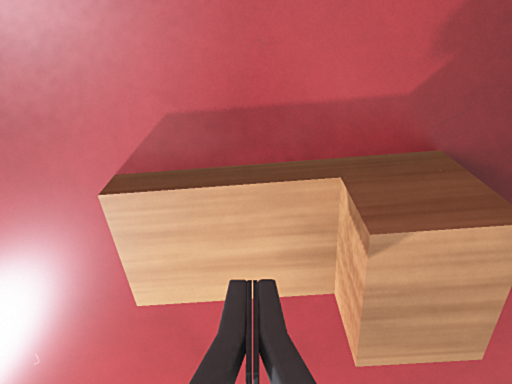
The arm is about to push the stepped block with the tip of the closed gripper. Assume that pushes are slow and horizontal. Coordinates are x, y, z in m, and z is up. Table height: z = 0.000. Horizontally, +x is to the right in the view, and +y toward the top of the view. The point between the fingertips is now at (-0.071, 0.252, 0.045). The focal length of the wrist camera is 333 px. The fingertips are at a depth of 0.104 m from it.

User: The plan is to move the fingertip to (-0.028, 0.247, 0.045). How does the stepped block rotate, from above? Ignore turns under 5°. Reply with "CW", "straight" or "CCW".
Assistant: straight

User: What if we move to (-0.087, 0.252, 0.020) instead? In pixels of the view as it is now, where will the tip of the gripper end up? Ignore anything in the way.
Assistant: (209, 242)

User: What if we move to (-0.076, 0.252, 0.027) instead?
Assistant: (237, 255)

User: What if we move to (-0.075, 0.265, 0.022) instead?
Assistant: (240, 215)

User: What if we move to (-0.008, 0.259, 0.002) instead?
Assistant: (401, 202)

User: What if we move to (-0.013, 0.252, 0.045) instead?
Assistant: (435, 289)
